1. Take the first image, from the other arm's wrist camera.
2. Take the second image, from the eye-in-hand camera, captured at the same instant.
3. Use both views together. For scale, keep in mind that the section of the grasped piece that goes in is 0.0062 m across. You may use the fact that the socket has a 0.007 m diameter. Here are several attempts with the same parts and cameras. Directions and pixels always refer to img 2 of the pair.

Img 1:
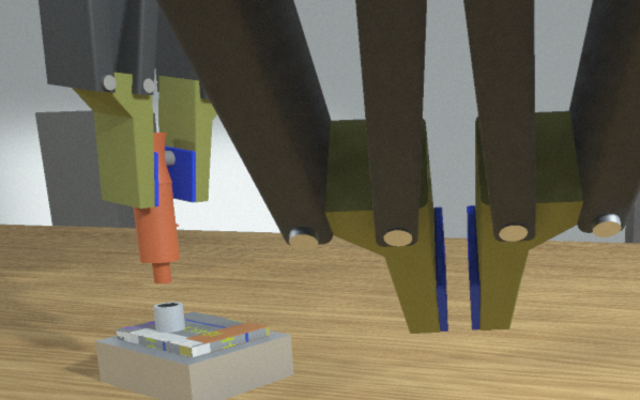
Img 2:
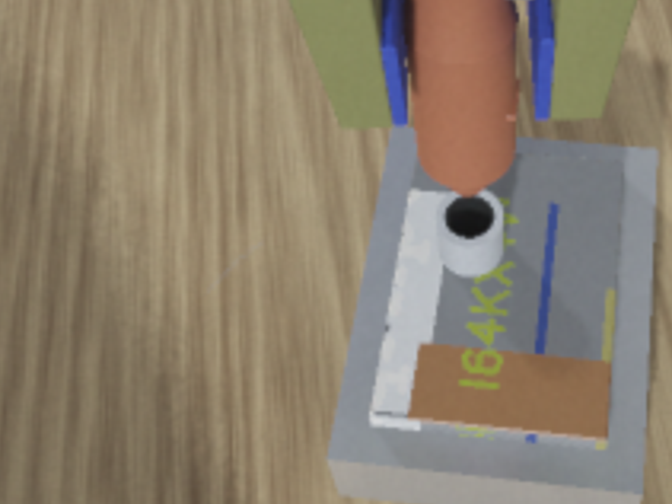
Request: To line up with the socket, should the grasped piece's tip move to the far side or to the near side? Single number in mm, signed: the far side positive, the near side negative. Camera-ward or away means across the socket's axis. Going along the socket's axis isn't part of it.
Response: -1

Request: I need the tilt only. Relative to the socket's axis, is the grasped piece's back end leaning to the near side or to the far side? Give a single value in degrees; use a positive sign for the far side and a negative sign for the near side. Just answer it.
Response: +0.1

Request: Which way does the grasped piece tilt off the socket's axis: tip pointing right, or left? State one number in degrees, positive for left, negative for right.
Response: -0.1

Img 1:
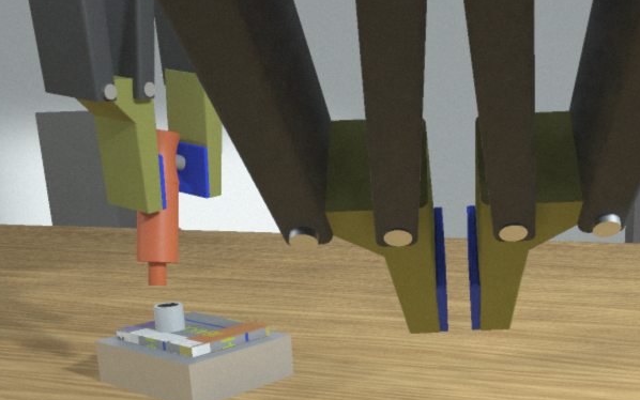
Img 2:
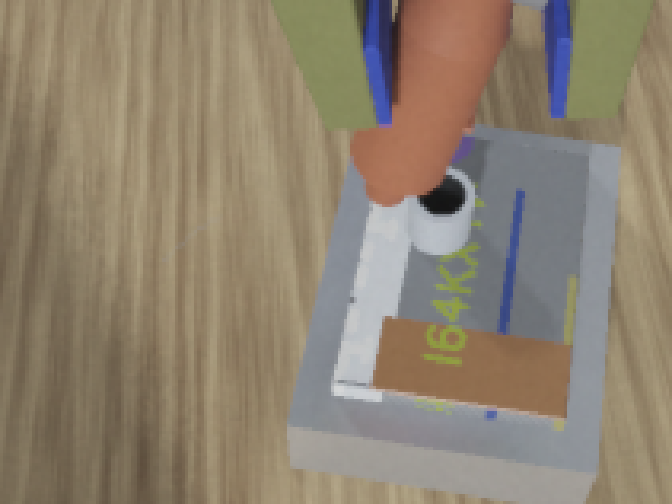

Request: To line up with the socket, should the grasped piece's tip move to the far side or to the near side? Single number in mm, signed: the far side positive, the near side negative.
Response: +6

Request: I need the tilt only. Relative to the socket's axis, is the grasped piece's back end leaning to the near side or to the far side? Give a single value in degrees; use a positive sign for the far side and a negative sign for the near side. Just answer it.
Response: +3.7

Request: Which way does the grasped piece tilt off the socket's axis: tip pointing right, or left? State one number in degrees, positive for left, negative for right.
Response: +11.4

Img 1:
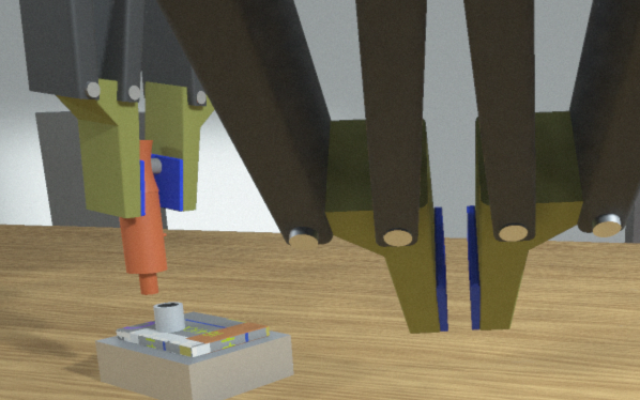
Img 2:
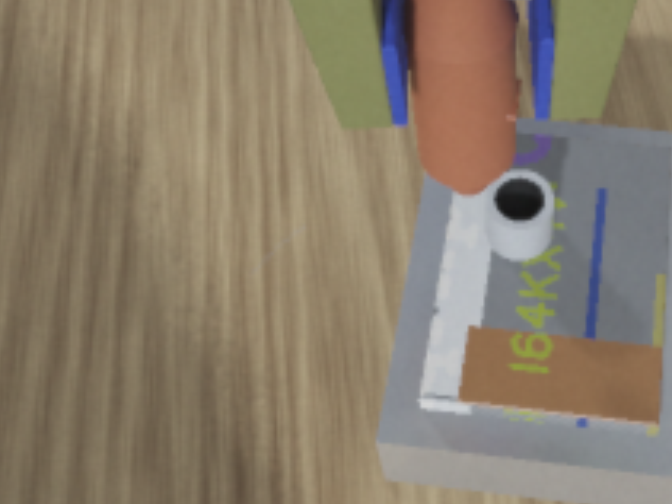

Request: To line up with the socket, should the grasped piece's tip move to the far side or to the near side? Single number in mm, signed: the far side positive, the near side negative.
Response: 0

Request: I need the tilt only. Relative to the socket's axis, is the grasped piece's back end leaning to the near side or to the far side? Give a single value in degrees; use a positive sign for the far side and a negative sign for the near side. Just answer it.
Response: +0.1

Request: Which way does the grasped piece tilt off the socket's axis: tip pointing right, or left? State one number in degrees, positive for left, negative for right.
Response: -0.1

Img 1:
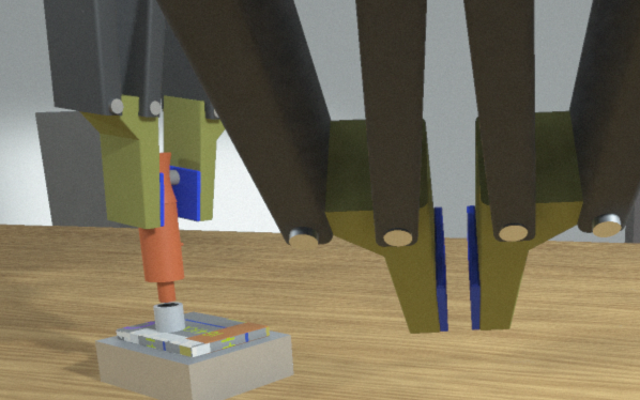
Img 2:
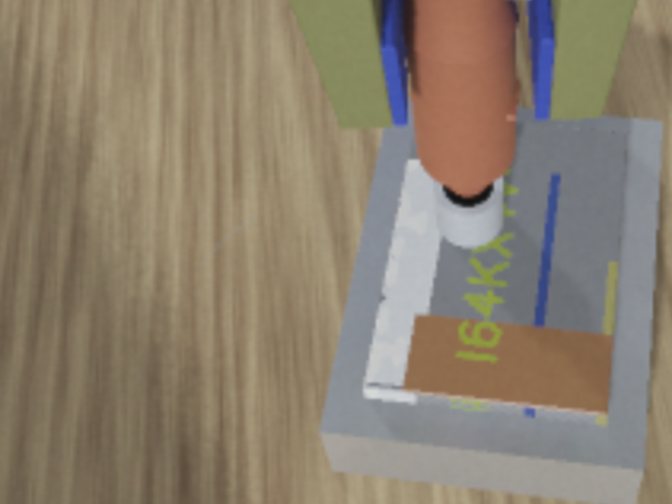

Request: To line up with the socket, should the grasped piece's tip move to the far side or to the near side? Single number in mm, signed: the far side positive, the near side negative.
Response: 0

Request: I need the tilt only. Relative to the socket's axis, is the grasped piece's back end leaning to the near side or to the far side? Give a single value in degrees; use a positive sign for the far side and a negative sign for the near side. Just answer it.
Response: 0.0

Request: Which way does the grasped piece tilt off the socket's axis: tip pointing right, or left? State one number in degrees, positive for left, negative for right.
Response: 0.0

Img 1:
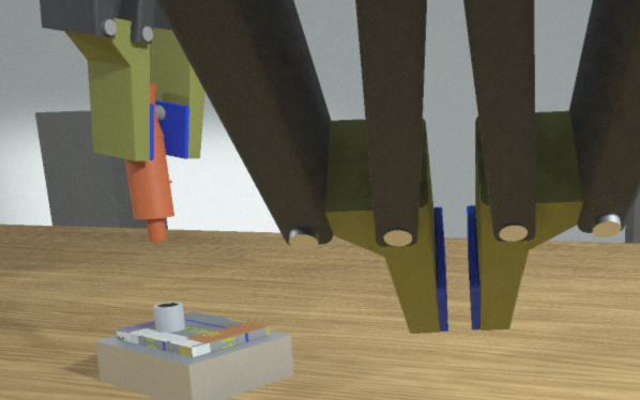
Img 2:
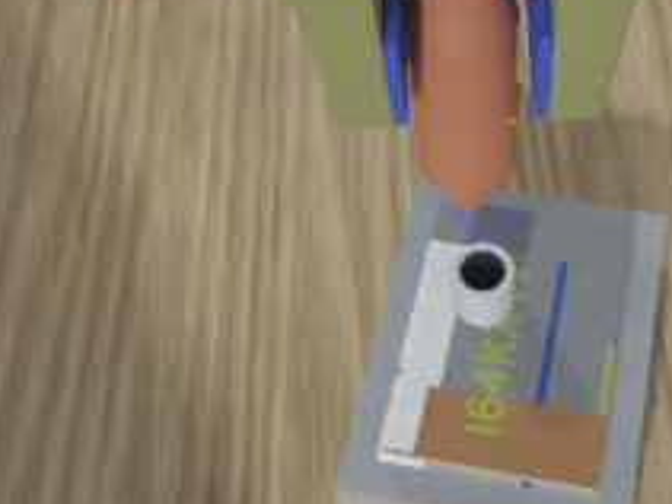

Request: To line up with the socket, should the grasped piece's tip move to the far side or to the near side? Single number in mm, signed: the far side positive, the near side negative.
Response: +1

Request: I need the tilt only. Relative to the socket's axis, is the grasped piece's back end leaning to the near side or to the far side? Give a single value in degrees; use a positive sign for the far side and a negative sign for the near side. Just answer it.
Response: +2.6

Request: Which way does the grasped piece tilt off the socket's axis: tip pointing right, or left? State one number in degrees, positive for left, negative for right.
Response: +0.3
